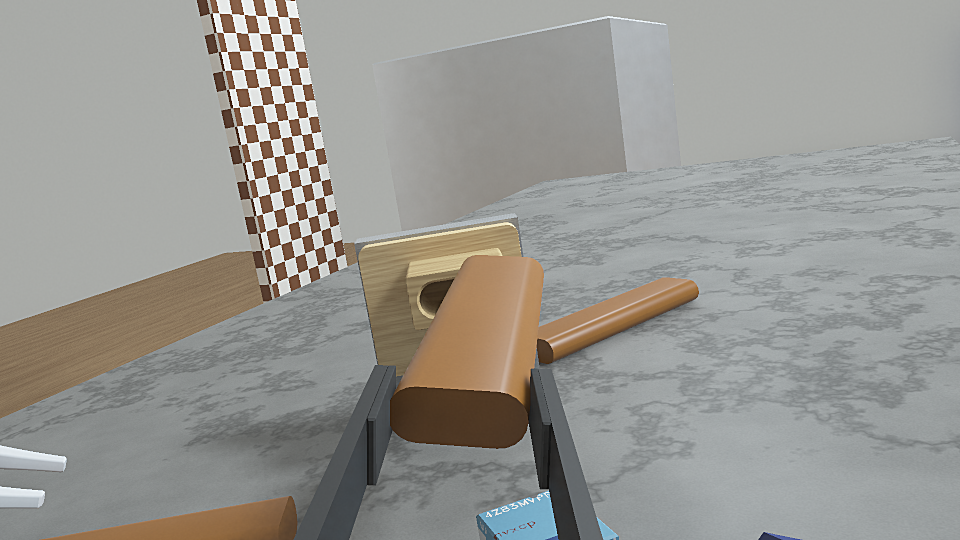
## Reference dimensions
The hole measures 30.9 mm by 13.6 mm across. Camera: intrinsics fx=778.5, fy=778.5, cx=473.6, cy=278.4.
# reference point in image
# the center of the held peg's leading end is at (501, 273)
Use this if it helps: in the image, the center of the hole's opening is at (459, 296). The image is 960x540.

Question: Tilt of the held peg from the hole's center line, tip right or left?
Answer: Right
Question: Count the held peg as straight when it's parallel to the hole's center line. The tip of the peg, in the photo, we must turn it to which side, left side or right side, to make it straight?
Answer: left
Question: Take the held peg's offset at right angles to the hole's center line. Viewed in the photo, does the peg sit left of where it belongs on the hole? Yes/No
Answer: No
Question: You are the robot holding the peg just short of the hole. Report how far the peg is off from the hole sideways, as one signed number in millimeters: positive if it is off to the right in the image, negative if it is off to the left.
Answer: +15.0 mm
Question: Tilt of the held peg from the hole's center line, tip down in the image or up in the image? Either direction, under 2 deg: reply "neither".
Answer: Up
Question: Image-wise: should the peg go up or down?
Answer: Down
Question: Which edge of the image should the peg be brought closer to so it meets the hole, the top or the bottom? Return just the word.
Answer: bottom
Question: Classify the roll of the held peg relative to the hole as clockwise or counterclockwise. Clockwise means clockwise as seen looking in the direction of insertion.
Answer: Clockwise
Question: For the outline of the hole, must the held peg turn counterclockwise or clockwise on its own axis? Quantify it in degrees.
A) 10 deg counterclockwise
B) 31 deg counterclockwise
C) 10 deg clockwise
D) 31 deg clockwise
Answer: A
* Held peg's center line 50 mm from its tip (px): (488, 315)
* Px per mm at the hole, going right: 2.6
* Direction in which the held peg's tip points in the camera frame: [0.11, -0.26, 0.96]
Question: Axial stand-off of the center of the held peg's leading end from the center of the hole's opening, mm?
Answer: Can't tell exactly when looking along the axis: probably 0 to 30 mm. A look from the side would help.
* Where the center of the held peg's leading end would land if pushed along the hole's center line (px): (499, 267)
